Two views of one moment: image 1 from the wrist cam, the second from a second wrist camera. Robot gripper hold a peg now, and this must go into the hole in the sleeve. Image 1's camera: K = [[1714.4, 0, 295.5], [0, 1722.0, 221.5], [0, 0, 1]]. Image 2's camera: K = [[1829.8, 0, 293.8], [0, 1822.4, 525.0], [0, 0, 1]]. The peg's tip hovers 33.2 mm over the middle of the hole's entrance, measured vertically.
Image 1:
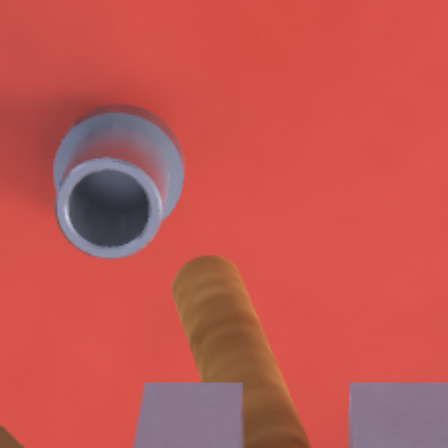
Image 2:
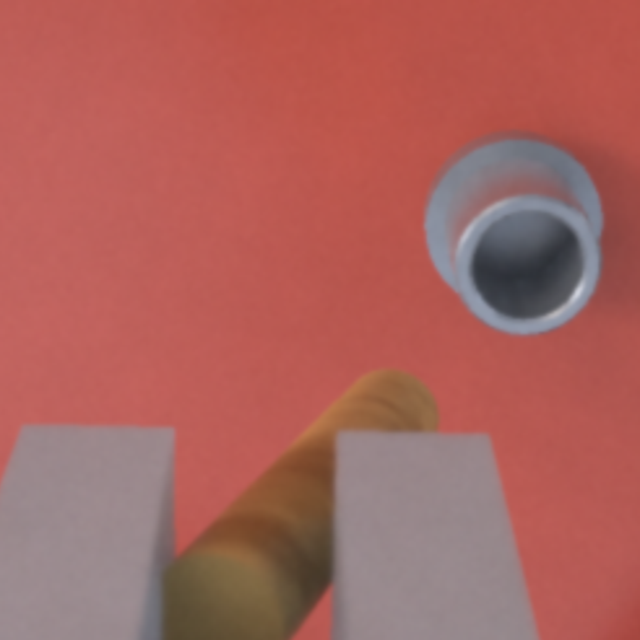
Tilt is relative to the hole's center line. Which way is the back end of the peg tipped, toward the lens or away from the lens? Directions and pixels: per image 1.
Away from the lens

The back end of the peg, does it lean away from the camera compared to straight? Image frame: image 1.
Yes

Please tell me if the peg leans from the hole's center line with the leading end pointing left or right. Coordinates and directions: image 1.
left

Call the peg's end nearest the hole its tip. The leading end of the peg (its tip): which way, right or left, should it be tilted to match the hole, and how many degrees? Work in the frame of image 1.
Right, 15°

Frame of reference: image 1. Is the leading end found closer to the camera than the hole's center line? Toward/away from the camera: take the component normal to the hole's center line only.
yes

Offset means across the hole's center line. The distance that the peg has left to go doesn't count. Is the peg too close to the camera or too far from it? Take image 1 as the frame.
Too close
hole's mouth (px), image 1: [108, 210]
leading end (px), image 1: [206, 286]
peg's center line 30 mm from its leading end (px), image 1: [263, 435]
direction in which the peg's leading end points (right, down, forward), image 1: [-0.24, -0.48, 0.84]
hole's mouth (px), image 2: [528, 267]
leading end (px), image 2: [390, 417]
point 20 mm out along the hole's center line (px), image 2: [552, 336]
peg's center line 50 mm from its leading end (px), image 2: [227, 607]
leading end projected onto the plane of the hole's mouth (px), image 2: [376, 291]
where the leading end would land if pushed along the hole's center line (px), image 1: [218, 190]

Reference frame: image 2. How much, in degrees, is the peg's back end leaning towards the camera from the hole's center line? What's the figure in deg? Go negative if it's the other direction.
12

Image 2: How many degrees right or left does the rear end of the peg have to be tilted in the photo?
11° right.
